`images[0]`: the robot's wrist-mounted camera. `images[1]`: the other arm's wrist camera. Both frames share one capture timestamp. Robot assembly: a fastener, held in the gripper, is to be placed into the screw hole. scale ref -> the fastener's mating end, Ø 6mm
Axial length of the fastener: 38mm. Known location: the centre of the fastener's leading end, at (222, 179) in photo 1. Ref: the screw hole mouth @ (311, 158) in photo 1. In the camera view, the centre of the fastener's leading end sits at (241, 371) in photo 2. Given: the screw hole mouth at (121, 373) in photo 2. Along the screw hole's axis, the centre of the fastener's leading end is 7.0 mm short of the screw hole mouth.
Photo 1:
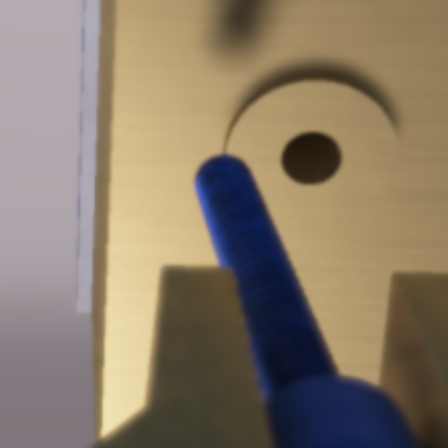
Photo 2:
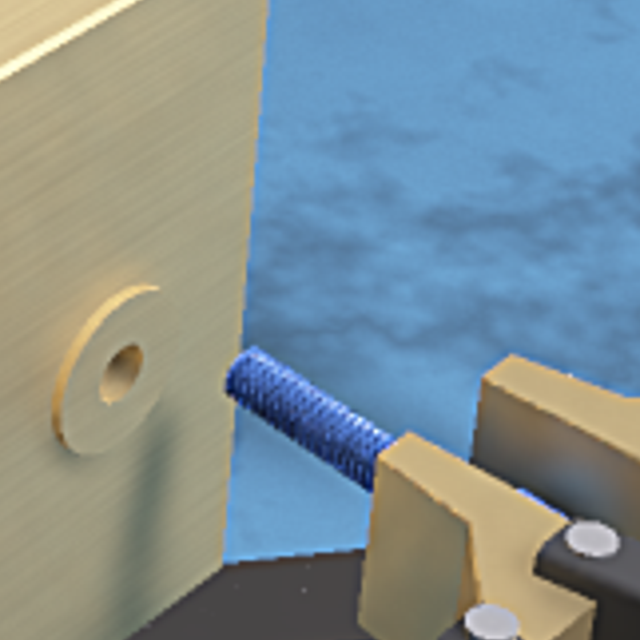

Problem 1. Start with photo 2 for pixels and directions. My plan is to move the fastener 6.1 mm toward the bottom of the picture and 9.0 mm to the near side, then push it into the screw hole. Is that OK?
No. Tilt the fastener's back end 5 degrees toward the top of the picture, pivoting on its tip. Then make that move, and slide it straight in.
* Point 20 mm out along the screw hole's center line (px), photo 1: (368, 295)
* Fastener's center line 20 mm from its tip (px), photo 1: (276, 321)
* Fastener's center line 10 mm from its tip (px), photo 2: (316, 421)
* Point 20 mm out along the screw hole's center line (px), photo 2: (279, 462)
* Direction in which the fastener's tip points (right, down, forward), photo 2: [-0.65, -0.48, 0.59]
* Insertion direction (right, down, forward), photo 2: [-0.69, -0.40, 0.60]
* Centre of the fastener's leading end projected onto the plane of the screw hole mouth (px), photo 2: (188, 342)
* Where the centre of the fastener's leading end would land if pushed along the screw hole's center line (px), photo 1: (212, 139)
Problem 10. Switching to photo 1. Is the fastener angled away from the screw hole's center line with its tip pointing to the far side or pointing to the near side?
Far side
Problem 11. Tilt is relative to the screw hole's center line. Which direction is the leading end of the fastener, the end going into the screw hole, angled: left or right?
left
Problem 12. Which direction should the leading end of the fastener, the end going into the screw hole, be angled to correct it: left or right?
right
